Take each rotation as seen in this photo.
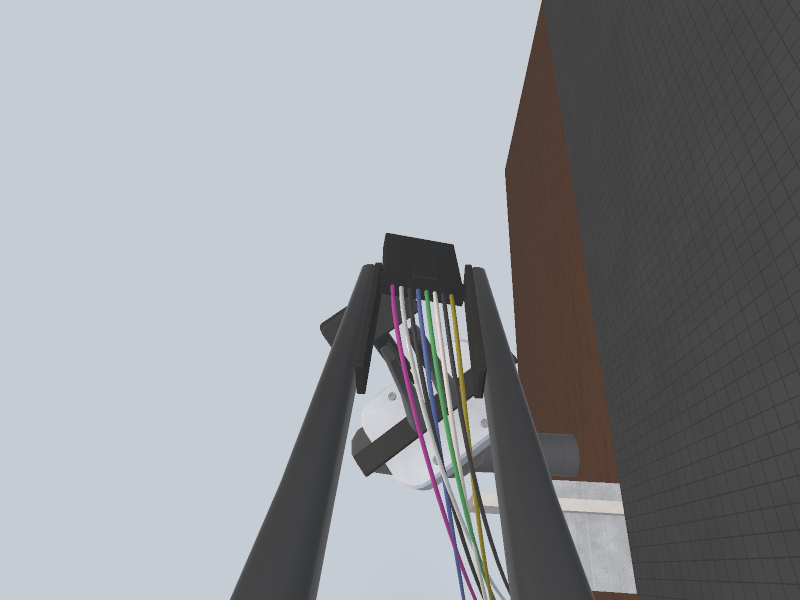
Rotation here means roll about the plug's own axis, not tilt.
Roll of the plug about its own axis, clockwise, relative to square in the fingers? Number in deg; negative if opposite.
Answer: 11.1
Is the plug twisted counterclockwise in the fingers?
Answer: No
